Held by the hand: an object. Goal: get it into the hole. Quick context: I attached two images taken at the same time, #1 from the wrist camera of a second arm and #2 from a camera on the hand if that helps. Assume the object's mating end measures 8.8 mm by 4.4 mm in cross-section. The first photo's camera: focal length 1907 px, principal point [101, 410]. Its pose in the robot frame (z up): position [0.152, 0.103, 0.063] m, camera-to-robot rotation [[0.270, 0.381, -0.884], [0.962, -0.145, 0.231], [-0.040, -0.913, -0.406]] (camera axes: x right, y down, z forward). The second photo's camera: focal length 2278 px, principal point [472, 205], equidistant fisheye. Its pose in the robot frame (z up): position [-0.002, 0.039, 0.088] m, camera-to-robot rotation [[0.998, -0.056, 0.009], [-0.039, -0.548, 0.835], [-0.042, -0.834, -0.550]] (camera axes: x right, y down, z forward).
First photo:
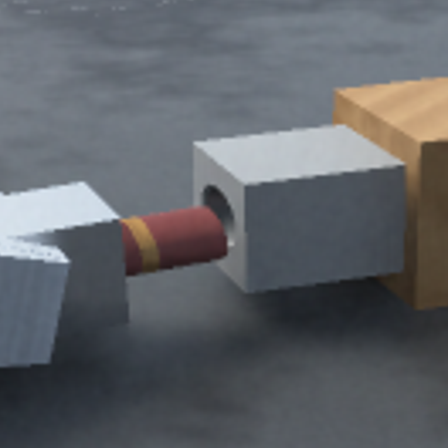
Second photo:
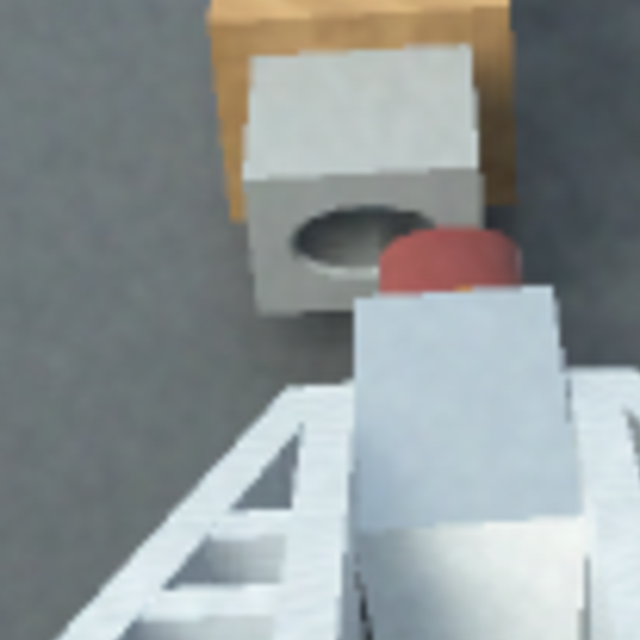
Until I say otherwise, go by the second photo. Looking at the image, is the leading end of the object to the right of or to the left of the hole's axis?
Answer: Right

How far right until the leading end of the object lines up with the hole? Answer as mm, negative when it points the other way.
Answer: -5.2

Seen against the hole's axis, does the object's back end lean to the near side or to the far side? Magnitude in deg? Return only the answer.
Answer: 3° to the far side

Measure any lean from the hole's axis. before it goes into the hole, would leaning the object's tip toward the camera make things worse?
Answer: yes

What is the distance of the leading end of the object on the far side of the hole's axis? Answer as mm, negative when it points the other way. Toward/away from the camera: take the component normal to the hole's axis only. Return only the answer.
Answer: -0.5
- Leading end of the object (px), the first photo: [212, 232]
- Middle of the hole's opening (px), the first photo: [218, 215]
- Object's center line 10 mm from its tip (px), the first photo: [106, 251]
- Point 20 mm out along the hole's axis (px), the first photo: [8, 242]
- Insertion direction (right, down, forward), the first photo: [0.96, -0.15, 0.23]
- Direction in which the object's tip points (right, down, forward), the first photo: [0.96, -0.19, 0.22]
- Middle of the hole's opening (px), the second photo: [366, 242]
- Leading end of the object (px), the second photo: [449, 254]
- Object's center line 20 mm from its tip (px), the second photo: [464, 473]
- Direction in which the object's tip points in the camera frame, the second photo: [-0.05, -0.59, 0.81]
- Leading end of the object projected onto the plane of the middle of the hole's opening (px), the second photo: [448, 233]
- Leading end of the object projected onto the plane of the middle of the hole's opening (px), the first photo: [237, 229]
